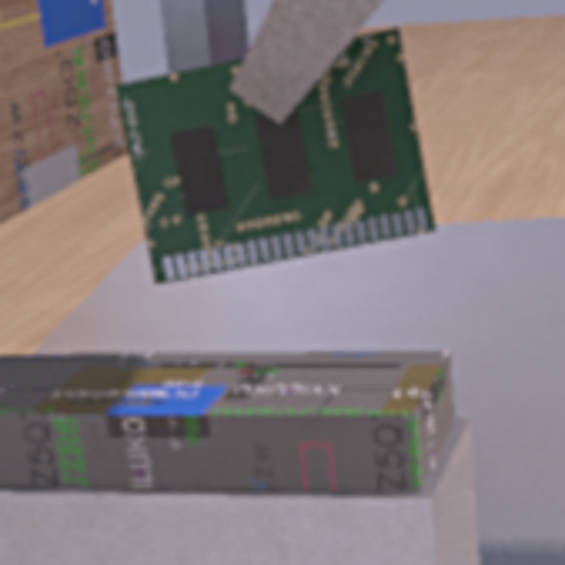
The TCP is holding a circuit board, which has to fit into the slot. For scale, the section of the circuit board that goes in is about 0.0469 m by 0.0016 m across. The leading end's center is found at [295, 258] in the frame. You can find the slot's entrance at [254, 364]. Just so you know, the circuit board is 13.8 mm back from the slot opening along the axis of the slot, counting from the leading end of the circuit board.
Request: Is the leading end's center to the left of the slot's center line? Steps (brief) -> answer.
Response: Leading end at [295, 258], slot at [254, 364]
Gap along the axis ≈ 13.8 mm
Pushed straight in, it lands at [303, 339]
Its miss has a component of 51.7 px to the right
Scale that way ≈ 6.16 px/mm
Offset = 51.7 / 6.16 = 8.4 mm
Answer: no
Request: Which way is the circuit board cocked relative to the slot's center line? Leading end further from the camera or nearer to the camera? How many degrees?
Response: nearer, 16°
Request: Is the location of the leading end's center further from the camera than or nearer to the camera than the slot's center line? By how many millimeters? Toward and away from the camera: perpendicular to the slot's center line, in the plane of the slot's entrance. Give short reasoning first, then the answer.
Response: Leading end at [295, 258], slot at [254, 364]
Gap along the axis ≈ 13.8 mm
Pushed straight in, it lands at [303, 339]
Its miss has a component of 20.4 px further from the camera
Scale that way ≈ 1.81 px/mm
Offset = 20.4 / 1.81 = 11.3 mm
Answer: further, 11.3 mm
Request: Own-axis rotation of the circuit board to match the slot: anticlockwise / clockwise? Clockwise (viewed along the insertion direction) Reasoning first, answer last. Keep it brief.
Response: Across its leading end, its midline runs from [158, 284] to [434, 231]
Matched to the slot, that would run from [166, 283] to [430, 231]
So it's rolled about 11° anticlockwise
Answer: clockwise
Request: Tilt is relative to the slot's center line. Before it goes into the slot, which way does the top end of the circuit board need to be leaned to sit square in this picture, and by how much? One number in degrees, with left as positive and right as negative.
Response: -5°
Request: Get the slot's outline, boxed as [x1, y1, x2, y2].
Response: [112, 361, 400, 367]
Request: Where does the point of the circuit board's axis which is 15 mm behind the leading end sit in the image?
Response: [277, 166]
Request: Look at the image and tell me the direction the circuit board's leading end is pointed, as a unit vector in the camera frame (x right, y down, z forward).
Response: [0.19, 0.98, 0.09]
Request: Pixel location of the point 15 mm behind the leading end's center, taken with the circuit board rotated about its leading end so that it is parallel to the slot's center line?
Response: [286, 167]
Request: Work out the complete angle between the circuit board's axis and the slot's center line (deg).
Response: 16°
